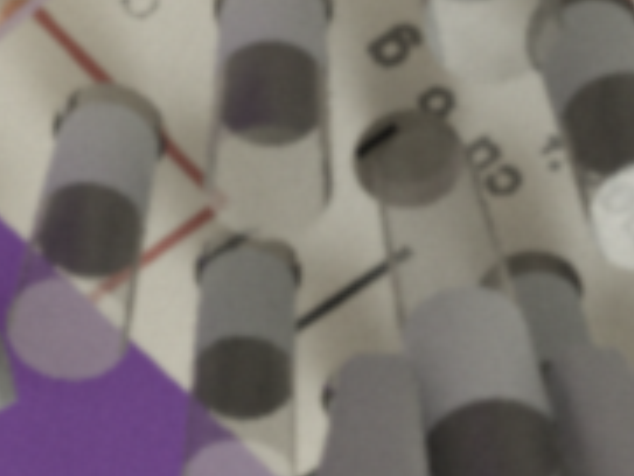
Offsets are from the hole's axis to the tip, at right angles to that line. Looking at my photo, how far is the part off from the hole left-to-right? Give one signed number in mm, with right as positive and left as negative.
+1 mm
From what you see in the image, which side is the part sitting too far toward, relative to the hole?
The right
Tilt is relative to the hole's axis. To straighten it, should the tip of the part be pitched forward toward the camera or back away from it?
The tip should be pitched forward toward the camera.
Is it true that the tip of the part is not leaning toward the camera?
Yes
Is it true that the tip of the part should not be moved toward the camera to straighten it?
No
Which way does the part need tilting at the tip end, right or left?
Right
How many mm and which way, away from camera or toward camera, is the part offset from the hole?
2 mm toward the camera.
